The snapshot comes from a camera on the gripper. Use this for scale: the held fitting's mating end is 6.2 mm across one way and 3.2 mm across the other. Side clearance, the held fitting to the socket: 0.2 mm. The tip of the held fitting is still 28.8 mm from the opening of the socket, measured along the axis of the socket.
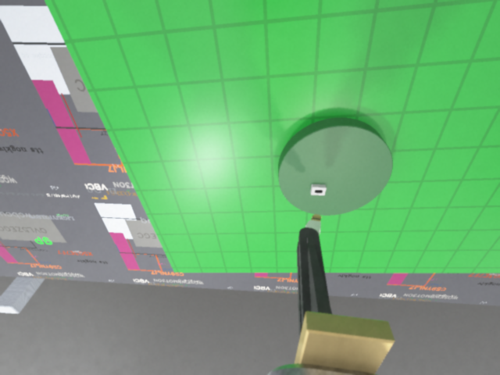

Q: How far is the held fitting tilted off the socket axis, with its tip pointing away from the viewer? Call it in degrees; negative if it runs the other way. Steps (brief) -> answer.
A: Tip at (317, 215)
10 mm back along its center line: (315, 222)
If it were straight, that would be at (319, 225)
The difference has a component of 3.1 px toward the viewer
At about 0.99 px/mm, that's 3.1 / 0.99 = 3.1 mm
Its rear end leans asin(3.1 / 10) = 18° that way, so its tip points away from the viewer
Final answer: 18
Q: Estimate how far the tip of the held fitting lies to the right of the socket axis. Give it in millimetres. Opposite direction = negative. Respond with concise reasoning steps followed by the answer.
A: Tip at (317, 215), socket at (318, 191)
Gap along the axis ≈ 28.8 mm
Pushed straight in, it lands at (312, 190)
Its miss has a component of 5.8 px to the left
Scale that way ≈ 1.27 px/mm
Offset = 5.8 / 1.27 = 4.6 mm
Final answer: -4.6
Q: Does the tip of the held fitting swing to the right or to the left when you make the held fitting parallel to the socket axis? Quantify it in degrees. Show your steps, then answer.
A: Tip at (317, 215)
10 mm back along its center line: (315, 222)
If it were straight, that would be at (319, 225)
The difference has a component of 3.5 px to the left
At about 1.49 px/mm, that's 3.5 / 1.49 = 2.3 mm
Its rear end leans asin(2.3 / 10) = 13° that way, so its tip points to the right
Final answer: 13° left
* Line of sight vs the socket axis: 41°
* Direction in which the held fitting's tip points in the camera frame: [0.38, -0.39, 0.84]
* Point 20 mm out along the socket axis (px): (322, 208)
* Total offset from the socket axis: 5.3 mm
